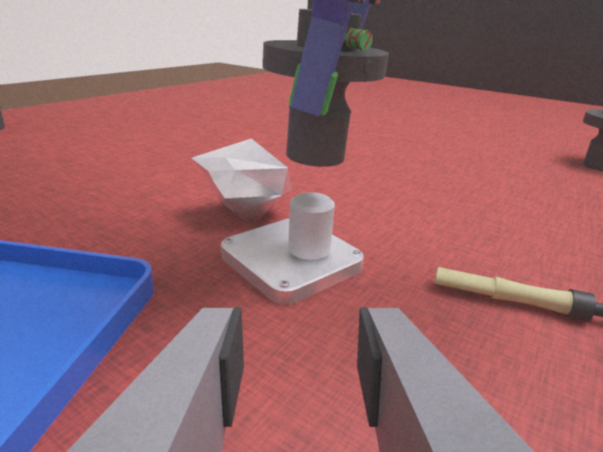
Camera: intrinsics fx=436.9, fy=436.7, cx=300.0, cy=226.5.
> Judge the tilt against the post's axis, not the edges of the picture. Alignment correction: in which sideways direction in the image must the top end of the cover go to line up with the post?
Left
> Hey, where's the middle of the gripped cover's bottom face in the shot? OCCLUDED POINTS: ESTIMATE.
(315, 156)
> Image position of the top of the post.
(312, 199)
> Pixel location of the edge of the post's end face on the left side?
(293, 198)
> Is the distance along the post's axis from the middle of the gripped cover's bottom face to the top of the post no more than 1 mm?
No
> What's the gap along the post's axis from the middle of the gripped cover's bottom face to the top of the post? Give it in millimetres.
23.3 mm
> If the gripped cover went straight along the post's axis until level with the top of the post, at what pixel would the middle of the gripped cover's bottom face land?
(312, 199)
